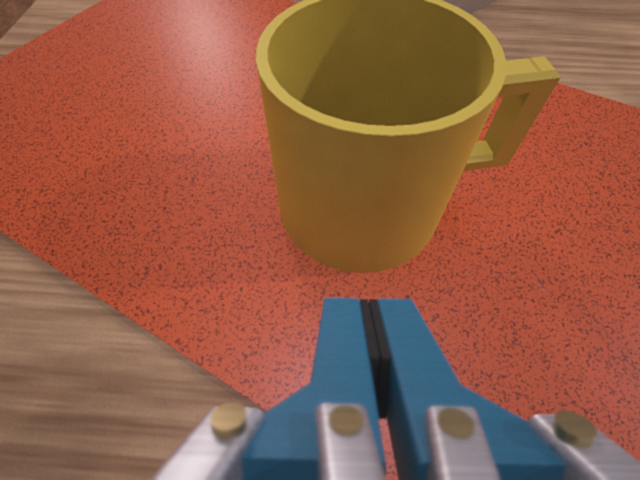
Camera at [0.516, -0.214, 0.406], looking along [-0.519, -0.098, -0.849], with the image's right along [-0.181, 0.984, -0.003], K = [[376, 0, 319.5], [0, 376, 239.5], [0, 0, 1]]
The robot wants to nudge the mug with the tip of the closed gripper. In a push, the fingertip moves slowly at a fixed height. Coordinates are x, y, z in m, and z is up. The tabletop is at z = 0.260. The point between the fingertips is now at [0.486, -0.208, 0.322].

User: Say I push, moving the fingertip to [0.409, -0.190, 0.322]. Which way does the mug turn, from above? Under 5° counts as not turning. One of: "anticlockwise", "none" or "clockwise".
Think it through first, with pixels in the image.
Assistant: The push goes from [366, 325] to [448, 115].
In the image, it goes mostly up.
The center of mass is at [379, 151]. Projected to the push's height, it's at [389, 92].
The push's line passes right of the center of mass.
Pushing up, right of the center of mass, turns it counterclockwise.
Answer: anticlockwise

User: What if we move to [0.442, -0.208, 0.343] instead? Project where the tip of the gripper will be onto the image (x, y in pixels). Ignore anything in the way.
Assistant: [396, 125]

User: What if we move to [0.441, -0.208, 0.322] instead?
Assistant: [384, 181]

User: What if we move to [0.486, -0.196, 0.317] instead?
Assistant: [415, 341]

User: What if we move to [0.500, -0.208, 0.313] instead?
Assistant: [355, 396]

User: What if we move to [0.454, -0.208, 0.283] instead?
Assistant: [365, 279]

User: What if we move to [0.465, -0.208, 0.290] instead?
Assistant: [364, 298]

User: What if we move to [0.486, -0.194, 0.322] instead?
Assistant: [429, 336]

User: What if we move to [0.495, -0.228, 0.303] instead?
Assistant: [283, 368]
